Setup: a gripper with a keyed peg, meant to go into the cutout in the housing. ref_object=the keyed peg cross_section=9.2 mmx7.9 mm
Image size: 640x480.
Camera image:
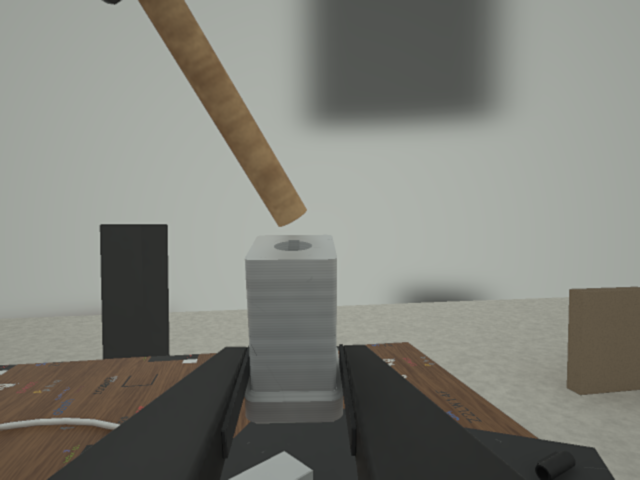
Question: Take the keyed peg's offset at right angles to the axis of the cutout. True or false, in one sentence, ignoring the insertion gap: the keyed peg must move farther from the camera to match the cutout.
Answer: False, it must not move farther from the camera.
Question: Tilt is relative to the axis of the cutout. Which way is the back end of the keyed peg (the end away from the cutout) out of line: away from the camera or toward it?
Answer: Toward it
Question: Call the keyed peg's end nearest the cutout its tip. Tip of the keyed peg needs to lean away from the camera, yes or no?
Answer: No
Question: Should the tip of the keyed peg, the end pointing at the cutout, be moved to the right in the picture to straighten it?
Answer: No
